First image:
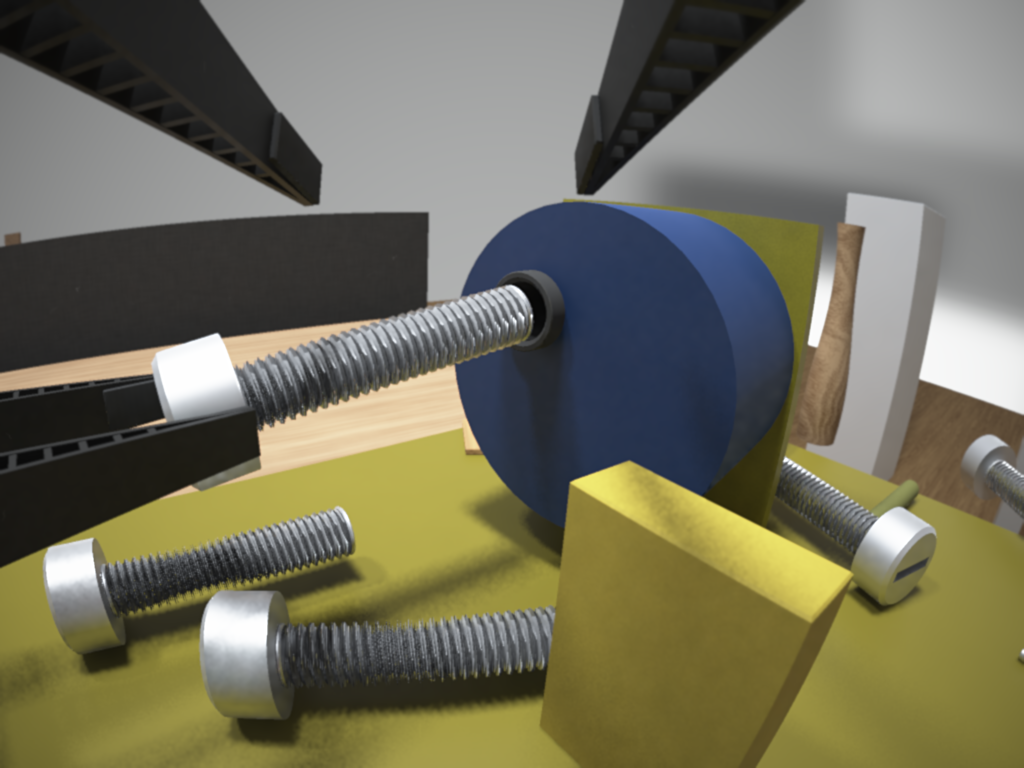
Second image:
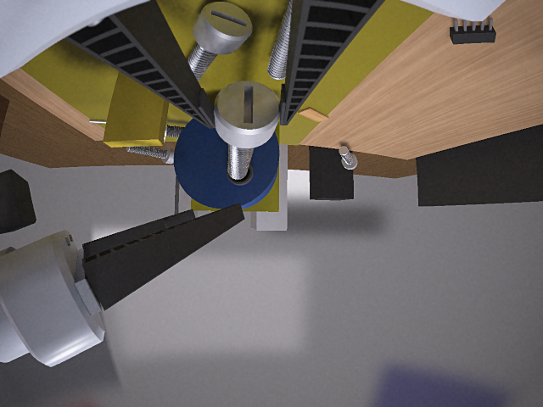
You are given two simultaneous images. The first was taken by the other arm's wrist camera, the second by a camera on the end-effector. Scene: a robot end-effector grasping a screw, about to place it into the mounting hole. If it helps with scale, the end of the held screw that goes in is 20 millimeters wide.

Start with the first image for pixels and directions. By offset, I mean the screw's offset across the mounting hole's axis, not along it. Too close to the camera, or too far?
Too close.
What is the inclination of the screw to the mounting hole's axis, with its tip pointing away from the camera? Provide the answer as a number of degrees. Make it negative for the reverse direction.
-13
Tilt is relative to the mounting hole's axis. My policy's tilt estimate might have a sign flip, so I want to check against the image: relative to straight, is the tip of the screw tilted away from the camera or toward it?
The tip is tilted toward the camera.
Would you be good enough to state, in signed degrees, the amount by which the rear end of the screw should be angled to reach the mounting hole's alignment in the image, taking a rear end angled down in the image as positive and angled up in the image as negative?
-6°
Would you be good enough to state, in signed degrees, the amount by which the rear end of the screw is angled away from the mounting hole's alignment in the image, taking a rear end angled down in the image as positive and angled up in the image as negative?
+6°
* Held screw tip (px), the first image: (516, 313)
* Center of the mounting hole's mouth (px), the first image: (519, 311)
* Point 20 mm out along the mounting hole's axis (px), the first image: (478, 319)
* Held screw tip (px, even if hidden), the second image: (237, 170)
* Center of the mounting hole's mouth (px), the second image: (239, 171)
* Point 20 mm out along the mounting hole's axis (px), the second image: (236, 167)
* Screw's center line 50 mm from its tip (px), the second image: (240, 149)
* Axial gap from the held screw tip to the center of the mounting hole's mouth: 3.5 mm
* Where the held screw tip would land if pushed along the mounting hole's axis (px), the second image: (238, 171)
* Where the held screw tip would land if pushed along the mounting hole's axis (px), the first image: (522, 312)
